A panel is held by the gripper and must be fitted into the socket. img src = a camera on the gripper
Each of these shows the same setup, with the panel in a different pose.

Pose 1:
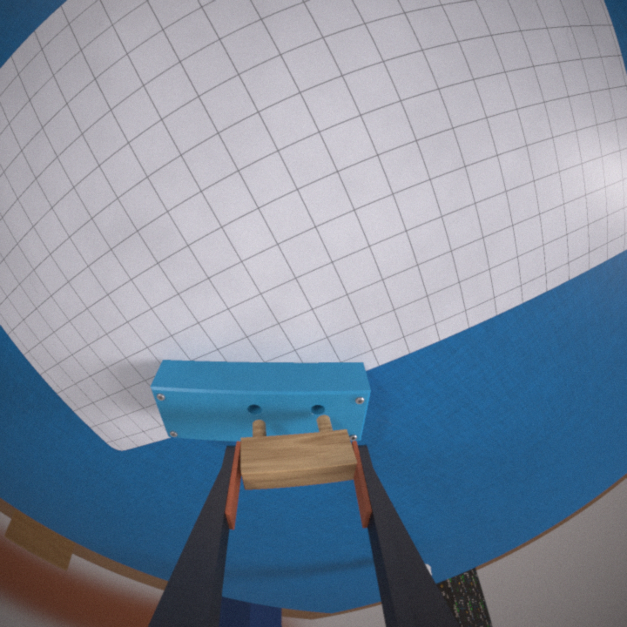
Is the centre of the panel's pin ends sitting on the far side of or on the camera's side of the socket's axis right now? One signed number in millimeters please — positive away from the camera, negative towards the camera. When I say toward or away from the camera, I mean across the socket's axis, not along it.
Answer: 1.7
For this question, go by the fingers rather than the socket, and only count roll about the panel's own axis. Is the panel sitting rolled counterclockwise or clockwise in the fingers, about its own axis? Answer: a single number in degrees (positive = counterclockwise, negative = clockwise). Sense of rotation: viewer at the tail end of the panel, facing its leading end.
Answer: 0
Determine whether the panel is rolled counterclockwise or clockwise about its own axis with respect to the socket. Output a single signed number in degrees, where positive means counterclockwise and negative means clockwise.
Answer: 0

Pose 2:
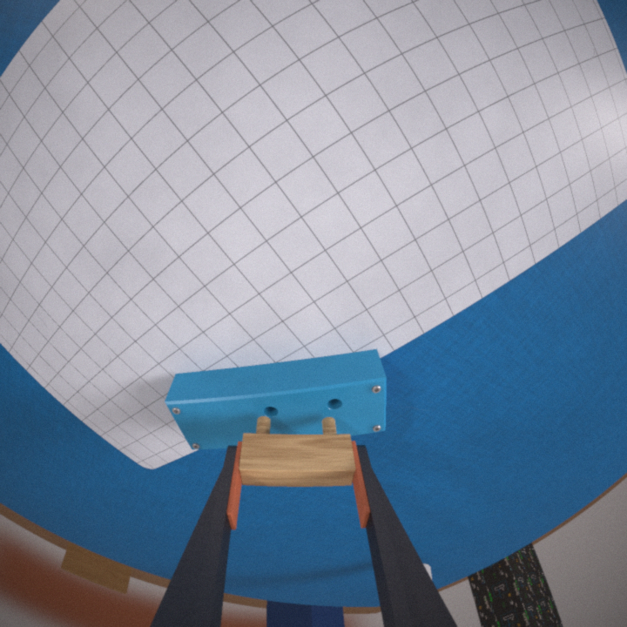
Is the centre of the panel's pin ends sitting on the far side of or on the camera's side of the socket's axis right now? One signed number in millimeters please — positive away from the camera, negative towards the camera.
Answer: 5.2
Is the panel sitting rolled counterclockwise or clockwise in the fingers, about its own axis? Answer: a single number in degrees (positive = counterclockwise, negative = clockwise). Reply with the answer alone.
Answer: -1
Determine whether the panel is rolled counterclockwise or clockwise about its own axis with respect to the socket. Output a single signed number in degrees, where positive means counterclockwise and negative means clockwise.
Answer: -11

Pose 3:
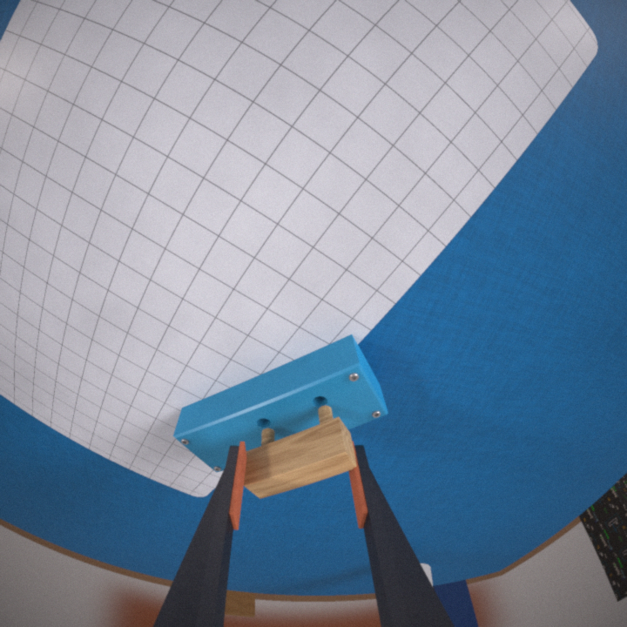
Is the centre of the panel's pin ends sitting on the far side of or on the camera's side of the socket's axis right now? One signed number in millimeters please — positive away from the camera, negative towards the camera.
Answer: 3.6
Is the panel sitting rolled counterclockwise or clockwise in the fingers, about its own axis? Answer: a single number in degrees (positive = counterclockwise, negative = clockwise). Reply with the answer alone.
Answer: 29
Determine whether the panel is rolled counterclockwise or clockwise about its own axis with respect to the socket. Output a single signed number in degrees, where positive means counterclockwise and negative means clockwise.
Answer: -1
